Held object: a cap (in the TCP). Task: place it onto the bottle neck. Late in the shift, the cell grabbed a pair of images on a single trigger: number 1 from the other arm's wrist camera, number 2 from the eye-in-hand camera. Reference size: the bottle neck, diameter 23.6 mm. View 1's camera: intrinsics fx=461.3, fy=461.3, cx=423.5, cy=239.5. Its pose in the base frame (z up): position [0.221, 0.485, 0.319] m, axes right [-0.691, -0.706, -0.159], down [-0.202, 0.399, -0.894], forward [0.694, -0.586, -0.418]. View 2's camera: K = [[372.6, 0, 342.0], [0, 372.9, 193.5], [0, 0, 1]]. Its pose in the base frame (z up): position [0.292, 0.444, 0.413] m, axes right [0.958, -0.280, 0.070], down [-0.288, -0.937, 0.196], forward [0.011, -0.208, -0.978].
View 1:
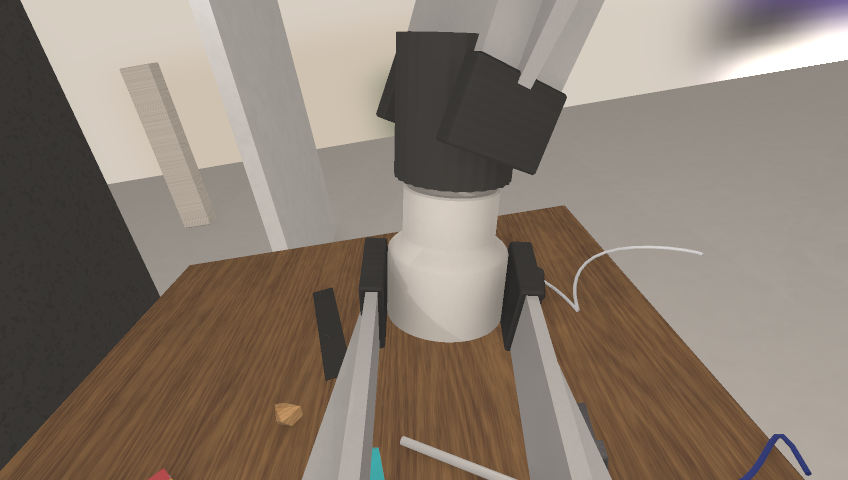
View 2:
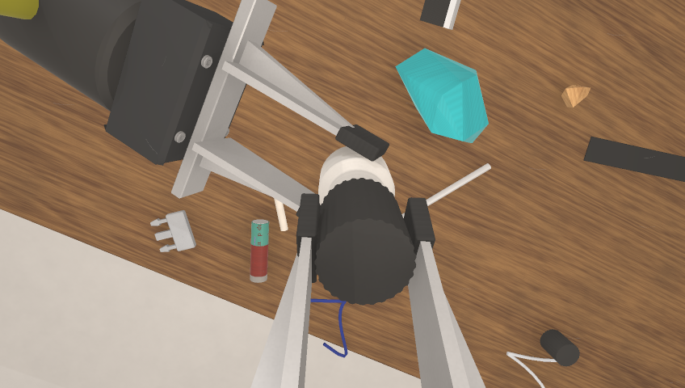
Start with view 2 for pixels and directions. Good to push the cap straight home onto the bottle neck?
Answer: Yes. It's lined up and straight, so guide it straight on.
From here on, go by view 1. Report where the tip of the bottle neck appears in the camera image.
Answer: [451, 184]
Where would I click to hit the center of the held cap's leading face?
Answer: [452, 175]
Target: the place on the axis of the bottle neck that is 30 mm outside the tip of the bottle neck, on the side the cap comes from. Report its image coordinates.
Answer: [460, 52]
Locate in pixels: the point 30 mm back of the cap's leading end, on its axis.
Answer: [461, 41]
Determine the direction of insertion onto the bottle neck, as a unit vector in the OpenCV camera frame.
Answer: [-0.04, 0.92, 0.38]
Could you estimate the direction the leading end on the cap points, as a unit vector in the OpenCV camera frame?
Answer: [-0.04, 0.92, 0.38]
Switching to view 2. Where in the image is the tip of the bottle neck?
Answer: [358, 212]
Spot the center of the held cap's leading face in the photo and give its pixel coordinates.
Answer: [359, 215]
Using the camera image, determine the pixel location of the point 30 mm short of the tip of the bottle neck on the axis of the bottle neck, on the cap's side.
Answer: [364, 257]
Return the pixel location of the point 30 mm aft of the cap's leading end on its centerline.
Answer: [365, 261]
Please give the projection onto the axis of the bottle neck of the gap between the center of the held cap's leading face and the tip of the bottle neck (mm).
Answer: 2 mm
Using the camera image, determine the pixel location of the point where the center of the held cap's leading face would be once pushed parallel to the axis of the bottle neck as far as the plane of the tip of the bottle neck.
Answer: [358, 212]
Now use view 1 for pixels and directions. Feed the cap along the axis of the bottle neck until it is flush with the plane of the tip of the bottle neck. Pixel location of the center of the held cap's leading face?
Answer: [451, 184]
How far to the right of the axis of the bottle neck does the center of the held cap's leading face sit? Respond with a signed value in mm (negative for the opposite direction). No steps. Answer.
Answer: 0
